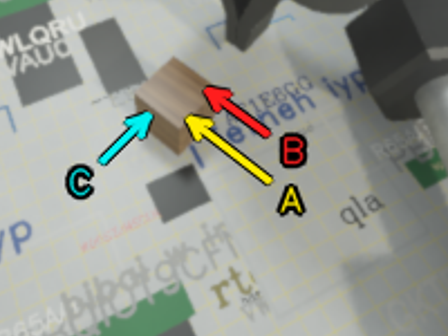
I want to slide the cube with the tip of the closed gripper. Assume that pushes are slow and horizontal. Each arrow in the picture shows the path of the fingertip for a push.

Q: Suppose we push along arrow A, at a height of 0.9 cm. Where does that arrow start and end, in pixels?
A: From (268, 180) to (189, 119)

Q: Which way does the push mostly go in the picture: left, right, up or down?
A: left

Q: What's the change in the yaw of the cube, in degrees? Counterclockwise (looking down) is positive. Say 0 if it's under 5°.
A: 0
